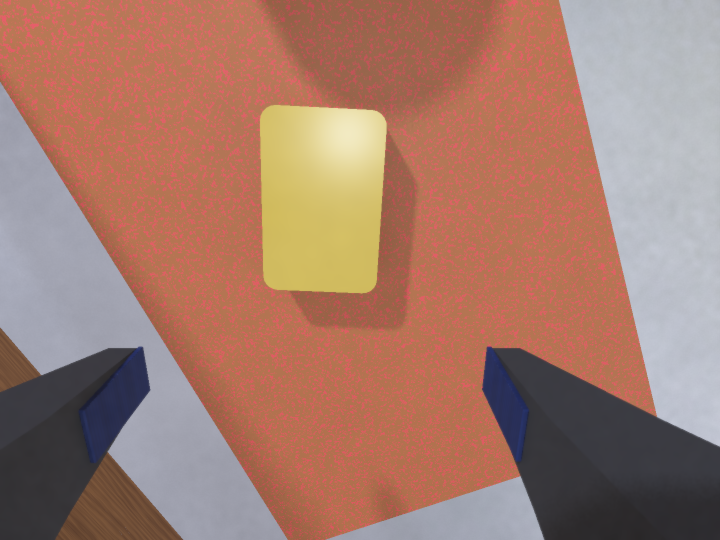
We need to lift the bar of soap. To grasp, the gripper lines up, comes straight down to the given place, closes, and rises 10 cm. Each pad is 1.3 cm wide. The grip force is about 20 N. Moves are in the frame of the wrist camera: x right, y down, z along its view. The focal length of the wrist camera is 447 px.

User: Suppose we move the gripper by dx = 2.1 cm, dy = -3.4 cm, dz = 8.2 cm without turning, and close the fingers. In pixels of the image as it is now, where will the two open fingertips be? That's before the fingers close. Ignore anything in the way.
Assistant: (280, 251) and (479, 252)

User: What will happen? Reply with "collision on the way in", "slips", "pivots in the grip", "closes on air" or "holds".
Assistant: collision on the way in
